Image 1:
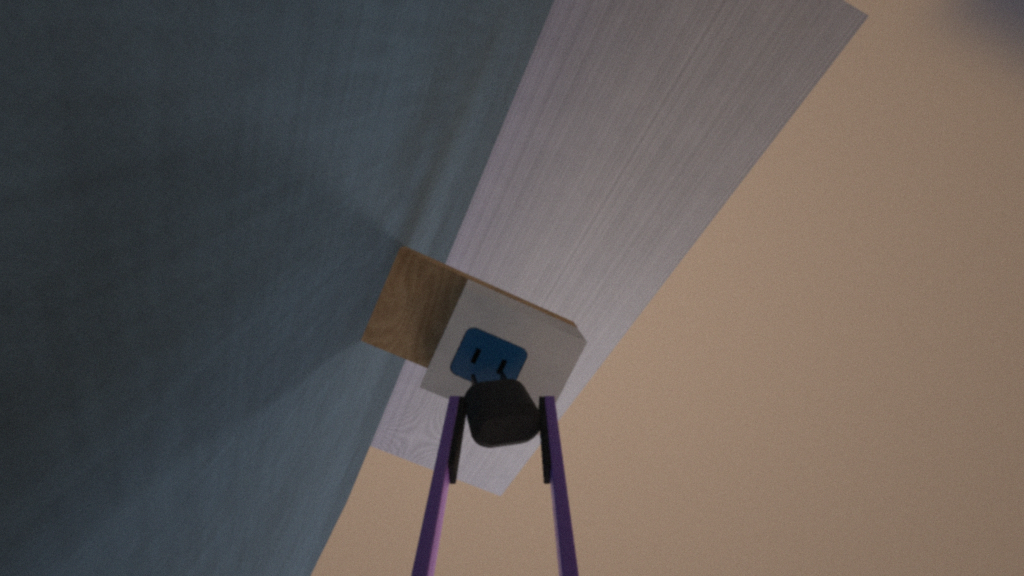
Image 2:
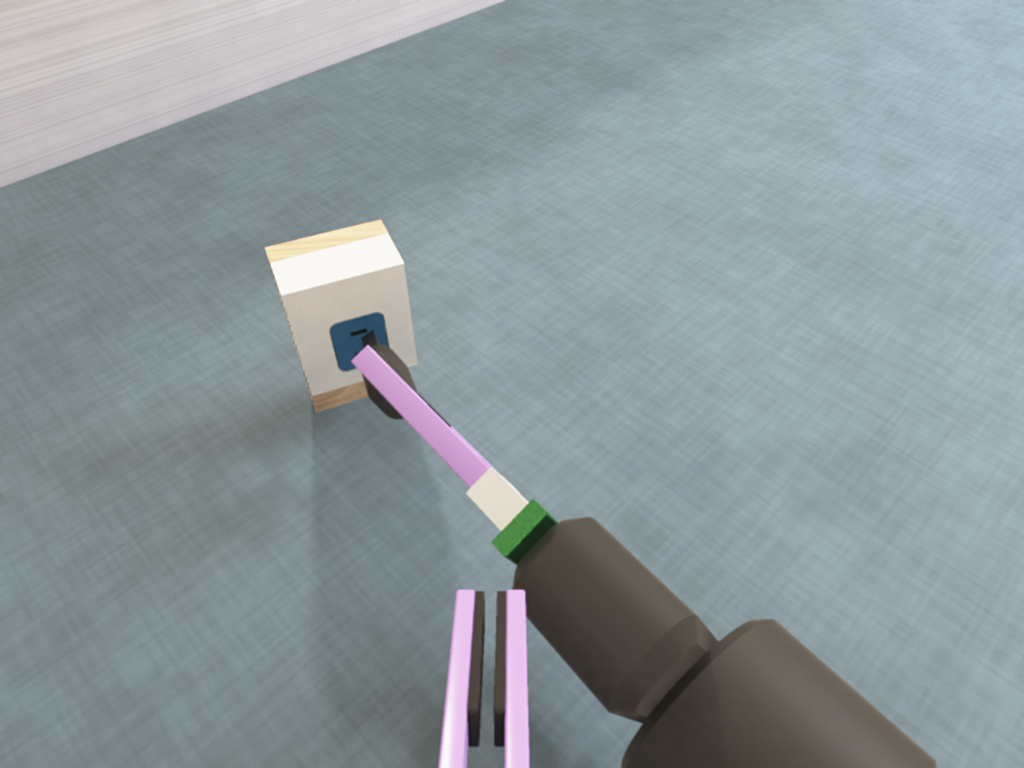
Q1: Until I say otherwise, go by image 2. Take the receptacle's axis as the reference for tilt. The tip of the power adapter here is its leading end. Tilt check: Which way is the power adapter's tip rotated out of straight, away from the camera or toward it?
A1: The tip is rotated 10.7° away from the camera.

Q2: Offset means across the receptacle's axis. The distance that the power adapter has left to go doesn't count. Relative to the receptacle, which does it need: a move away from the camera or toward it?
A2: away

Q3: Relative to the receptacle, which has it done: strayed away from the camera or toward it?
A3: toward

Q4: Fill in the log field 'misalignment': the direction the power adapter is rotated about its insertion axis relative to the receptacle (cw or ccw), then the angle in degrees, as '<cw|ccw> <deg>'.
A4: ccw 25.2

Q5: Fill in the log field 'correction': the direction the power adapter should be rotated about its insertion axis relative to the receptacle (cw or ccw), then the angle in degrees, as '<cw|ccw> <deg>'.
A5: cw 25.2

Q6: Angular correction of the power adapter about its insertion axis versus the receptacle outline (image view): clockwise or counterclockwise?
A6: clockwise

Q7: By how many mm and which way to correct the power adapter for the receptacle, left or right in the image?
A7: 5.9 mm left
